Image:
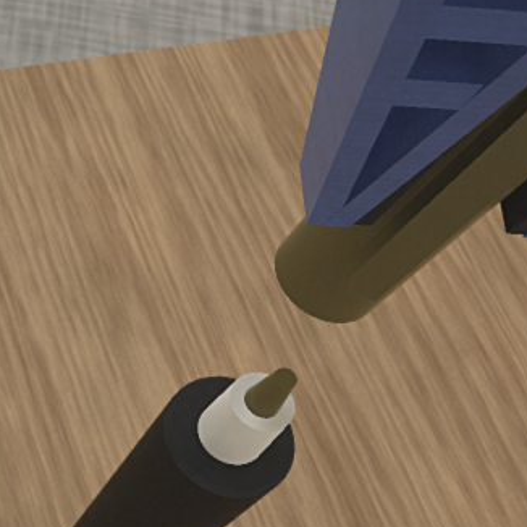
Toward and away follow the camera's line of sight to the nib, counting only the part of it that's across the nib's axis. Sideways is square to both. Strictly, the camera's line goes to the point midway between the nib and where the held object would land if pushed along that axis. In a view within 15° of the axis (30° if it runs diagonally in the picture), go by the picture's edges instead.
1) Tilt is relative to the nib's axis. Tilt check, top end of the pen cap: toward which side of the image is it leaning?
Right
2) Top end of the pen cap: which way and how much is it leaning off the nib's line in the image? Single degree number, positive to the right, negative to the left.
3°
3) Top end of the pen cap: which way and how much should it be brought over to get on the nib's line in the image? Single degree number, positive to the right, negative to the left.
-3°
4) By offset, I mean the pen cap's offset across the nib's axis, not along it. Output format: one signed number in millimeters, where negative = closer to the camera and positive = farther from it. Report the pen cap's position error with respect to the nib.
8.0
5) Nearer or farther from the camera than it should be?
farther
